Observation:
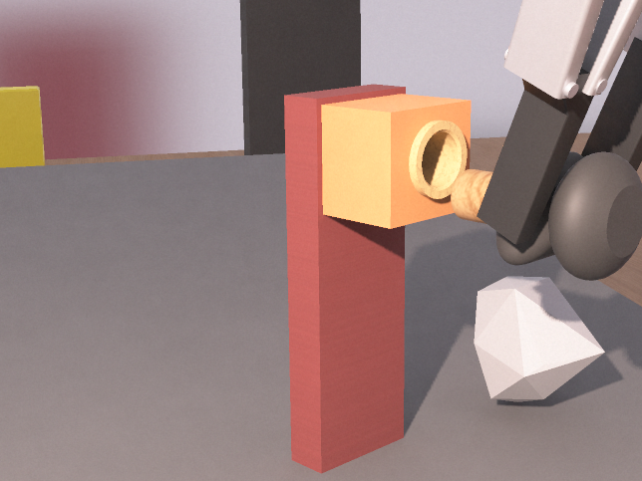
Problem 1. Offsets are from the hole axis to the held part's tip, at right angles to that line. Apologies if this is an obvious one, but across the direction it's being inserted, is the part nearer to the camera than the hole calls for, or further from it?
further

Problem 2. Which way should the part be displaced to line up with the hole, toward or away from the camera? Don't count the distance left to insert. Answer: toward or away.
toward

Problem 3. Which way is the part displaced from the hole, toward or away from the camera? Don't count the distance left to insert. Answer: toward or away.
away

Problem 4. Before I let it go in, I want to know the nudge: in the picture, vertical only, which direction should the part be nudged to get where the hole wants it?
Up
